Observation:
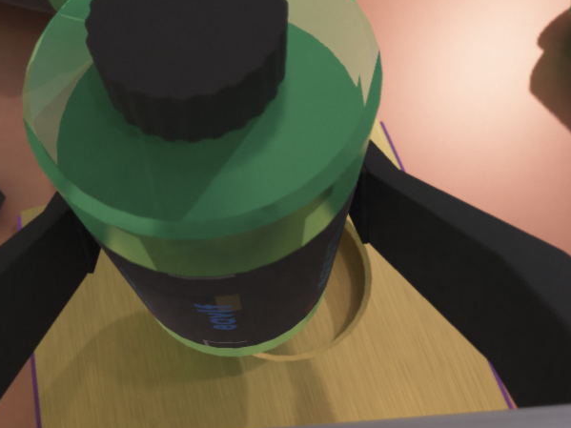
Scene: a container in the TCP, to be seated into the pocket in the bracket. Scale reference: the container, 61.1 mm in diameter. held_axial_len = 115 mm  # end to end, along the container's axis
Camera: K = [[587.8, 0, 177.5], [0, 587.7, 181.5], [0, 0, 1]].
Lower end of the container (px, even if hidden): [231, 260]
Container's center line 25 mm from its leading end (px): [226, 232]
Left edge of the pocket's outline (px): [198, 274]
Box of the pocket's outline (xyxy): [198, 196, 366, 354]
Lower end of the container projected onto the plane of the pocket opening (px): [237, 290]
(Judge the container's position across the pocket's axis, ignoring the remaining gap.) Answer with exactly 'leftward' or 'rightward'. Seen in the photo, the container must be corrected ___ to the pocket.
rightward
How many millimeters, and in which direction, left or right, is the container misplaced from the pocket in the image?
16.6 mm, left
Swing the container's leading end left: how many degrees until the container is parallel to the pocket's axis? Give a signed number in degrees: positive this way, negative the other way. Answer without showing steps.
0
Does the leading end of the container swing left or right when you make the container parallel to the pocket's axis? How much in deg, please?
0°
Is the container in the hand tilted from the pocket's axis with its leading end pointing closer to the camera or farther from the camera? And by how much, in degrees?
0°
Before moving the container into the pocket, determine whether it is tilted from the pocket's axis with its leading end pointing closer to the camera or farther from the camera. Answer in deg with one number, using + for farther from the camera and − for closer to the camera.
0
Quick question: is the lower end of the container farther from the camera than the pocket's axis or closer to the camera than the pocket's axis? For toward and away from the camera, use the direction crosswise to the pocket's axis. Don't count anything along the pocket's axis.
Closer
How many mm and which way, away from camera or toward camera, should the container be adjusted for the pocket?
6.8 mm away from the camera.
